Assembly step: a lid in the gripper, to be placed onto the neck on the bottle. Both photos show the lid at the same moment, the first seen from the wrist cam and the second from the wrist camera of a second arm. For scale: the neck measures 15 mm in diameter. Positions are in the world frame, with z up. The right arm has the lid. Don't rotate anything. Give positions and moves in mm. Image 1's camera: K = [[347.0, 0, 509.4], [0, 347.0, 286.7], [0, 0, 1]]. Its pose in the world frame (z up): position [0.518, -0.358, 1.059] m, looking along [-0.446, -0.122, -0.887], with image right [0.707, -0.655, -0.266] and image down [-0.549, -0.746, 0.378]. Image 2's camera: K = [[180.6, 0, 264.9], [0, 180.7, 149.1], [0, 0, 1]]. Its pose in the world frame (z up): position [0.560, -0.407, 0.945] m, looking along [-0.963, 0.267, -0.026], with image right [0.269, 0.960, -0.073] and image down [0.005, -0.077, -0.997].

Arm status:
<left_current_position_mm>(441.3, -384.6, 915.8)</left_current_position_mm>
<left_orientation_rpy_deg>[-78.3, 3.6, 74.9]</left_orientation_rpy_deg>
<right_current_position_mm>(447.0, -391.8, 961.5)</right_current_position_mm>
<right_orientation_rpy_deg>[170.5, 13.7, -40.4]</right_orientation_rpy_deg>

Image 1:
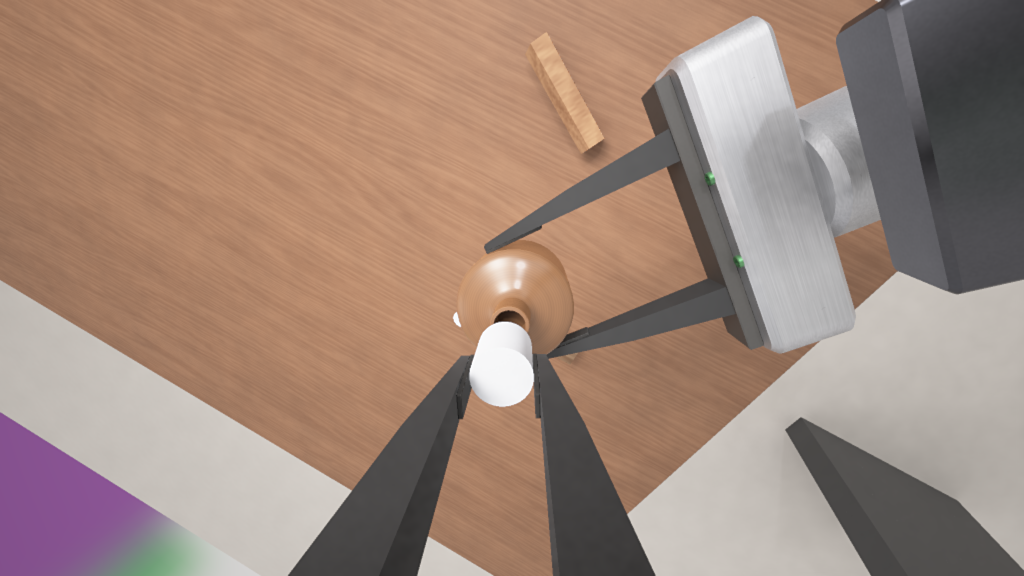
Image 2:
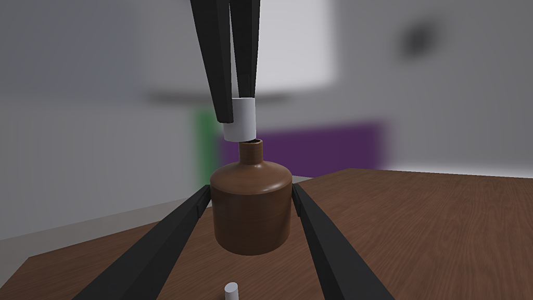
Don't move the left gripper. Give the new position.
(441.3, -384.6, 915.8)
